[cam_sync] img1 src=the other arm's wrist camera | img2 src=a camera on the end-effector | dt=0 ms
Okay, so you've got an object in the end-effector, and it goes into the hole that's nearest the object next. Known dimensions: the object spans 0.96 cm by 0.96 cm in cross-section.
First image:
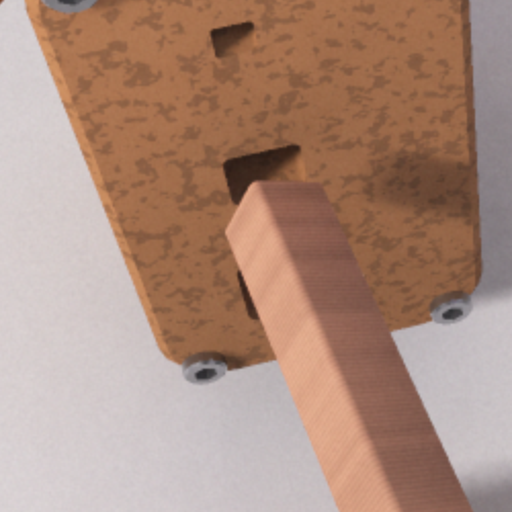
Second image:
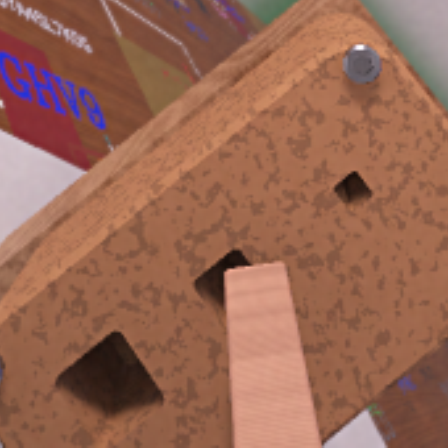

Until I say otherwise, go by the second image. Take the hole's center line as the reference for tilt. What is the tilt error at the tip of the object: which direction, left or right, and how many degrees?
Left, 6°
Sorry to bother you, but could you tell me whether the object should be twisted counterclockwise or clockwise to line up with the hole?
Counterclockwise
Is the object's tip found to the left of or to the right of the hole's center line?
right
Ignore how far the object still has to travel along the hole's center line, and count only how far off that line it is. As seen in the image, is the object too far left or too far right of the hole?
Too far right
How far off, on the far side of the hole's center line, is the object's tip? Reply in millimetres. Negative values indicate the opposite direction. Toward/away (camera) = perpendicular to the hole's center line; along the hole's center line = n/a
-4.0
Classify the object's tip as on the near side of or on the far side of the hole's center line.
near side
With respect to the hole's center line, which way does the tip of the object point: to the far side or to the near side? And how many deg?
5 degrees to the near side
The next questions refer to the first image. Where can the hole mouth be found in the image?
(266, 175)
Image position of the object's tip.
(273, 209)
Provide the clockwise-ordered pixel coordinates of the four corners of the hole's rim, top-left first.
(220, 160), (300, 142), (309, 189), (233, 207)
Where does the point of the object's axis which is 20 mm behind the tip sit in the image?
(331, 342)
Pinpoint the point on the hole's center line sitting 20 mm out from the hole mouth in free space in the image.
(297, 307)
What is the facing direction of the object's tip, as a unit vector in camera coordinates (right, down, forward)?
[-0.39, -0.74, 0.55]
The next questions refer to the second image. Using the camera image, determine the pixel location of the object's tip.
(258, 297)
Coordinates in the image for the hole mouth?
(232, 290)
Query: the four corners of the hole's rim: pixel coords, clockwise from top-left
(190, 283), (237, 245), (274, 297), (227, 335)
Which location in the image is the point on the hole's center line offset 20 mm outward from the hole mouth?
(224, 364)
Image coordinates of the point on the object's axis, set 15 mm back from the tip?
(267, 368)
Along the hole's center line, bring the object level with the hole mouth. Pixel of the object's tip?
(259, 267)
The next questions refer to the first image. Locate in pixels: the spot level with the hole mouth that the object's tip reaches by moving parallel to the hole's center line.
(259, 147)
